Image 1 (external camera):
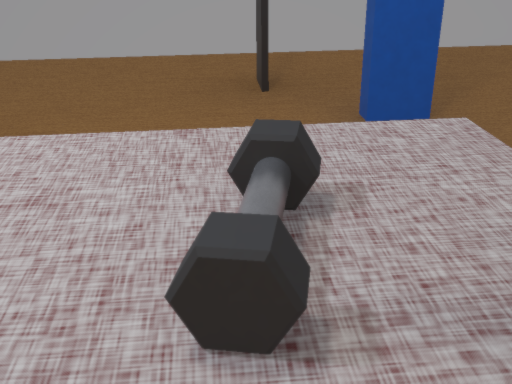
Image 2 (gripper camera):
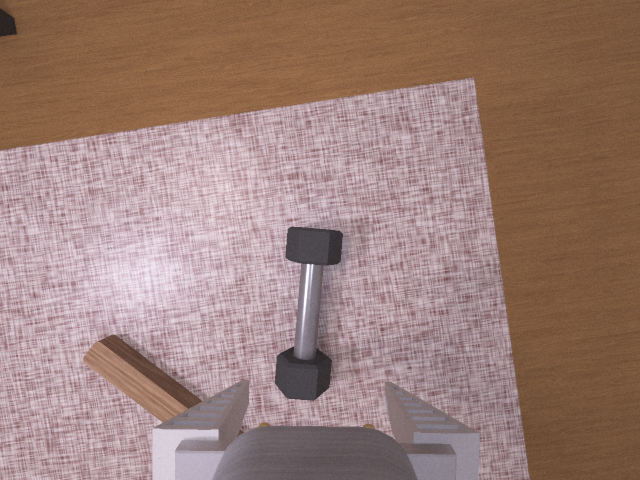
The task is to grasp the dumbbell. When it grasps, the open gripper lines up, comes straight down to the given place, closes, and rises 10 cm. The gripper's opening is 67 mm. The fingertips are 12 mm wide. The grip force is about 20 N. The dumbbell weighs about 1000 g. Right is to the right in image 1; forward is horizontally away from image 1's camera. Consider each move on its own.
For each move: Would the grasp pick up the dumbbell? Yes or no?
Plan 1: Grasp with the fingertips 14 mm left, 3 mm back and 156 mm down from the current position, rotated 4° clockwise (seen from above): No
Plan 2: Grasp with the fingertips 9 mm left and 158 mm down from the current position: No
